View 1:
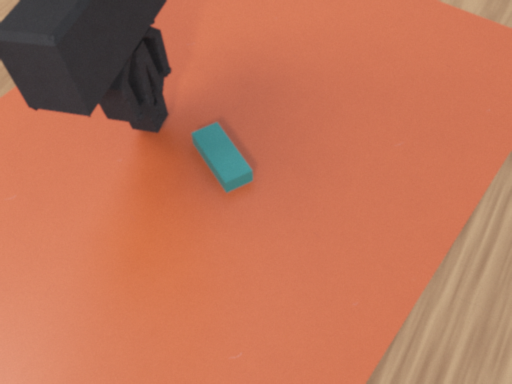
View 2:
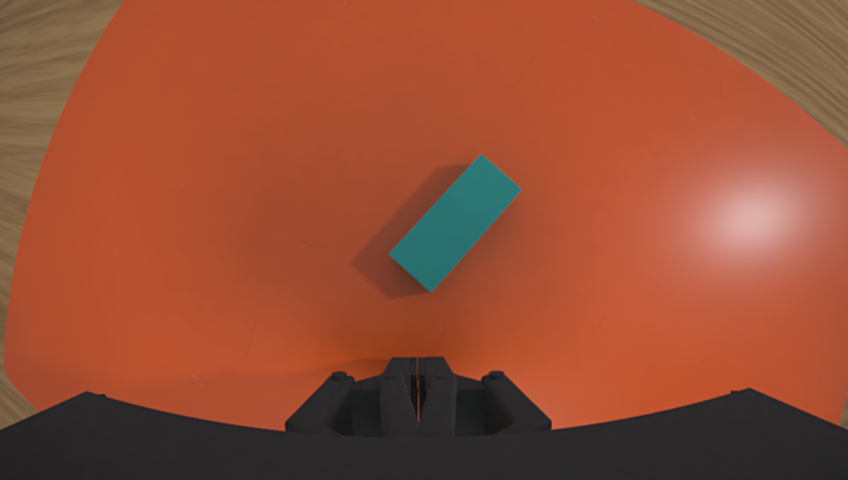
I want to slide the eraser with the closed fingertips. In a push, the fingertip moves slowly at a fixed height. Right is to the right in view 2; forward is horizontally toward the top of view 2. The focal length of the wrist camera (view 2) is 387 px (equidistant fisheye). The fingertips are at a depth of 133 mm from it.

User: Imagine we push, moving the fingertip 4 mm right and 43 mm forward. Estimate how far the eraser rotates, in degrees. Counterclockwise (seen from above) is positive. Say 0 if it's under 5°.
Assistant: -12

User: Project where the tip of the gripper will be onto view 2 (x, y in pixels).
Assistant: (428, 264)

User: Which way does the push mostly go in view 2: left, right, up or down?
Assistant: up

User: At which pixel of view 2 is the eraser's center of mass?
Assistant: (455, 223)

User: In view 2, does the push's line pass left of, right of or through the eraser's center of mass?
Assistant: Left of it
